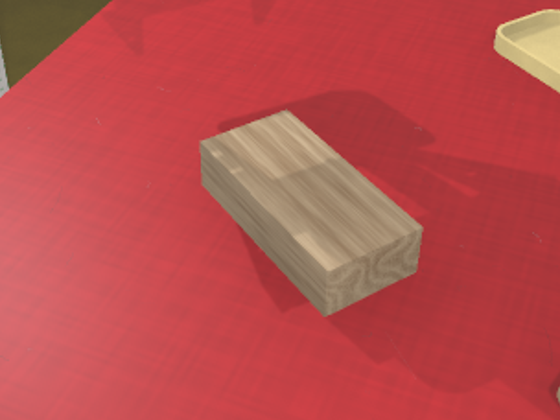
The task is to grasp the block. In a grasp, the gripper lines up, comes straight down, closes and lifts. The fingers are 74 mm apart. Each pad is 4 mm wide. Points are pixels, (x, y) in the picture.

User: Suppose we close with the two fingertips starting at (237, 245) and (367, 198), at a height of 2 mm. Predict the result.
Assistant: It's held firmly, and lifts cleanly.
